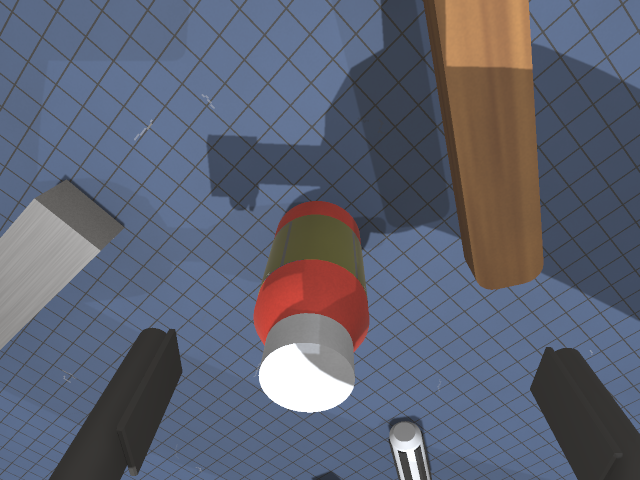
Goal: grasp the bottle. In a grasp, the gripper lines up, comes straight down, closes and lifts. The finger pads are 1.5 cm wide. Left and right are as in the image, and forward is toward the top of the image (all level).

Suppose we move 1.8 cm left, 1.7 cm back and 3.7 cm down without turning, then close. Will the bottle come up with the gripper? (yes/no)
yes

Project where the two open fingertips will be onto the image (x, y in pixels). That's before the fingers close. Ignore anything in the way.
(173, 312) and (433, 325)

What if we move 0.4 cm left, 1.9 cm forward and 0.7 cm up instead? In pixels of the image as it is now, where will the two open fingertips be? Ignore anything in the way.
(140, 307) and (554, 327)

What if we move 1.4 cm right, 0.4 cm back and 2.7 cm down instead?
(252, 302) and (541, 316)
